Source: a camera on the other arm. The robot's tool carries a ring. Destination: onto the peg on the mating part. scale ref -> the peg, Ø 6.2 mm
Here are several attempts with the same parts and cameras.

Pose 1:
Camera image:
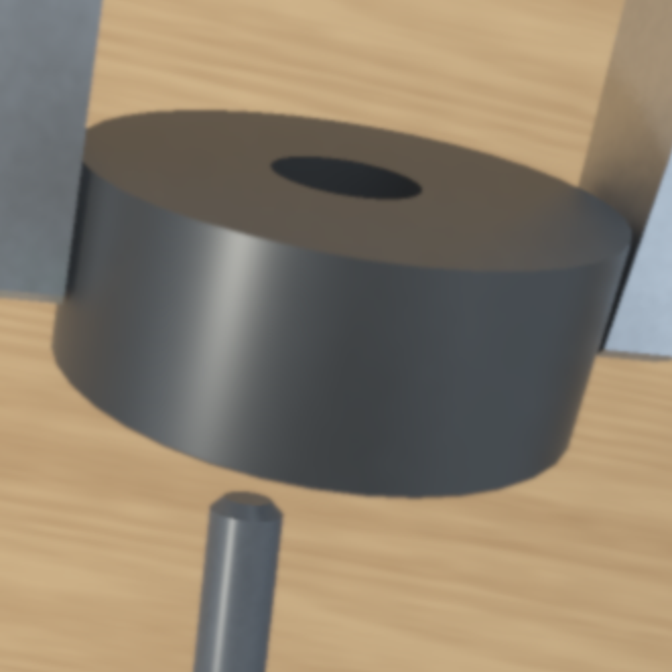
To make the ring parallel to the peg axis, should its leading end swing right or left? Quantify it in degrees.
right, 5 deg
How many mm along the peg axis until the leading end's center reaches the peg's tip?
12.7 mm

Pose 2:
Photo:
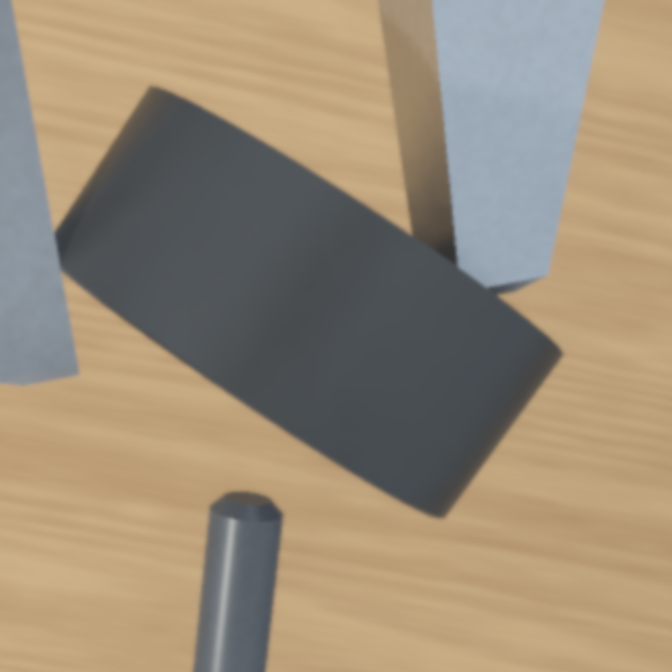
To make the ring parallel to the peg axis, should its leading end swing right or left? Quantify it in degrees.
right, 28 deg
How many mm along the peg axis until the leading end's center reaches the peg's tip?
10.5 mm

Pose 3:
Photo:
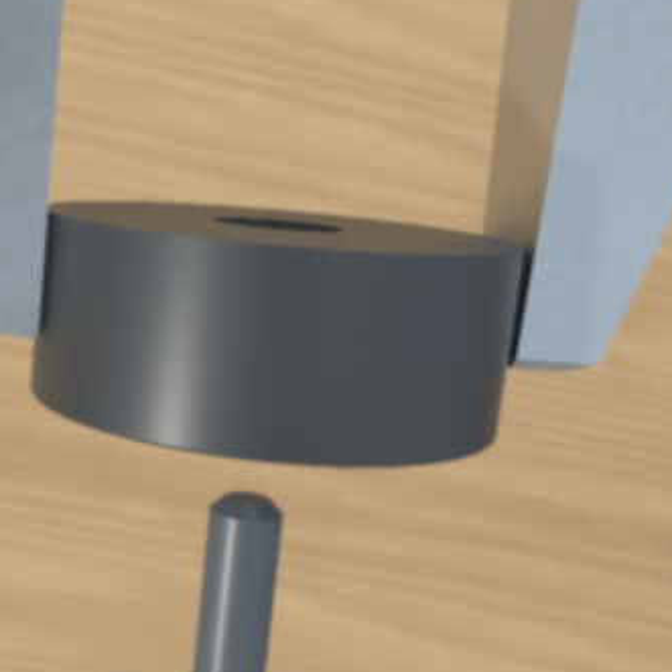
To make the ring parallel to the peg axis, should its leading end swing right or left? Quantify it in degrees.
0 deg
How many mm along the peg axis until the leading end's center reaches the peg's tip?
7.8 mm

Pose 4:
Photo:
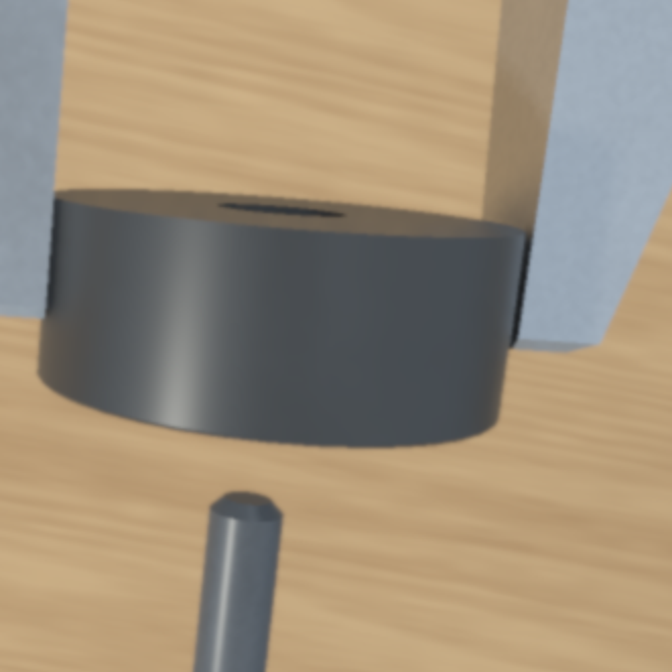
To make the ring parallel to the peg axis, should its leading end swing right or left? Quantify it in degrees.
0 deg
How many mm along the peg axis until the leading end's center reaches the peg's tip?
8.8 mm

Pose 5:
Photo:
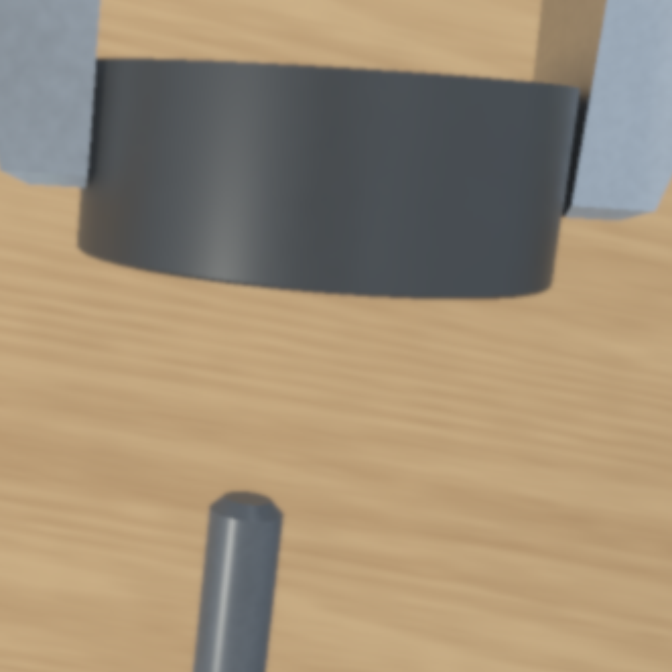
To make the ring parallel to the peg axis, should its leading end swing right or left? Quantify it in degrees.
0 deg
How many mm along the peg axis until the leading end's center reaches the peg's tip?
19.6 mm

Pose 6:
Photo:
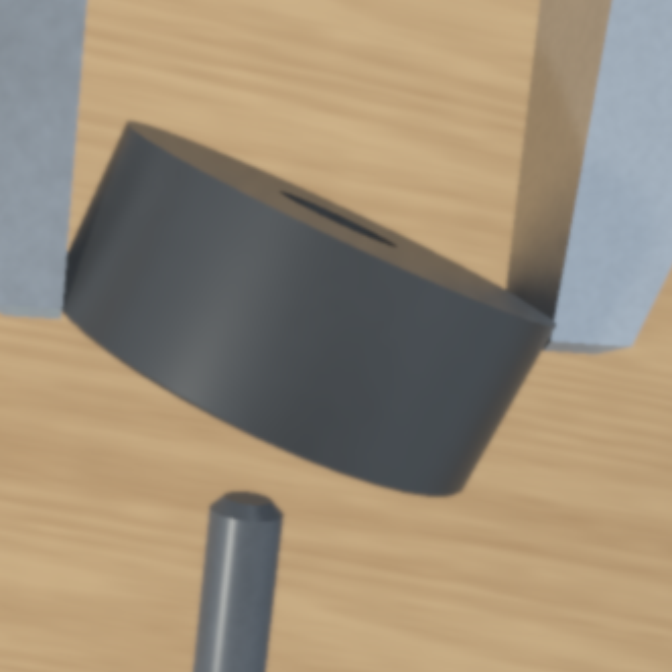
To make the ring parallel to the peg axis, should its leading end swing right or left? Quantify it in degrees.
right, 20 deg
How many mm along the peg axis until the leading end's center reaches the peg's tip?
9.4 mm

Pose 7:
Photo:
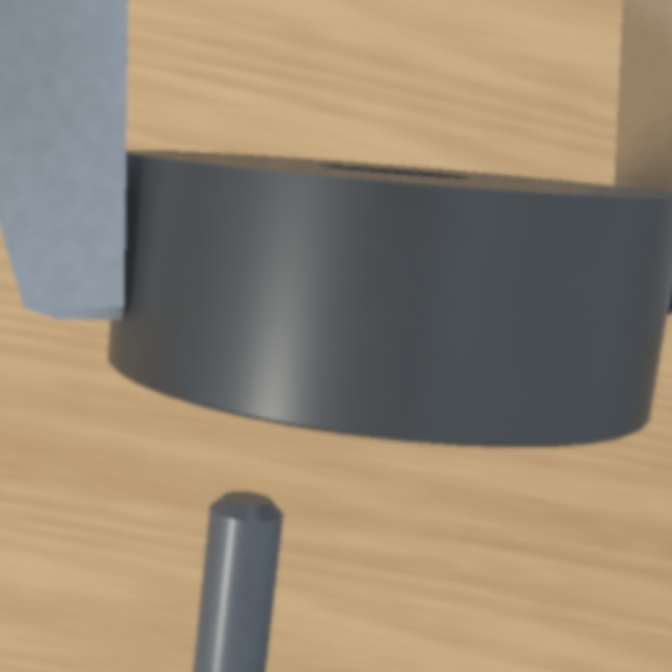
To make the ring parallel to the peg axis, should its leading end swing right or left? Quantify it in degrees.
0 deg
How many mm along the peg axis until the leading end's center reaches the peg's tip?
13.0 mm

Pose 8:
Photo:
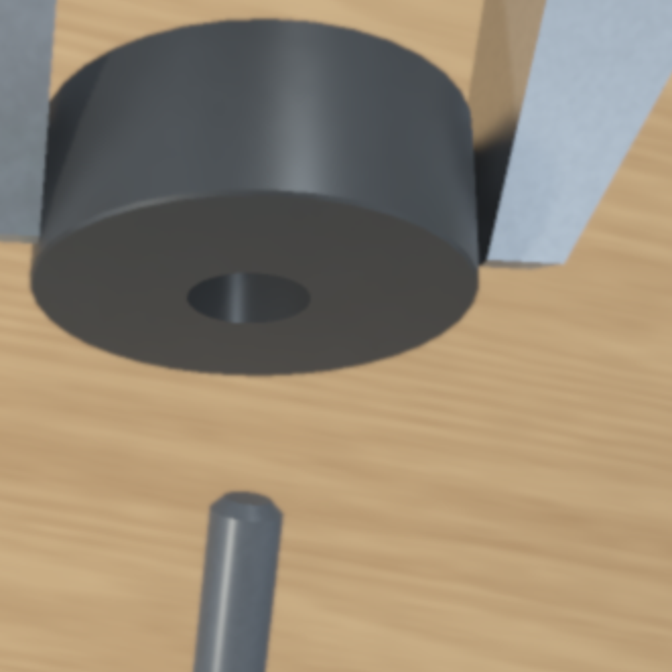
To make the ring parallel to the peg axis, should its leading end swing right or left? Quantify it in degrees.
left, 5 deg
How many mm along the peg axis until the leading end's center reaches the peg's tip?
15.8 mm
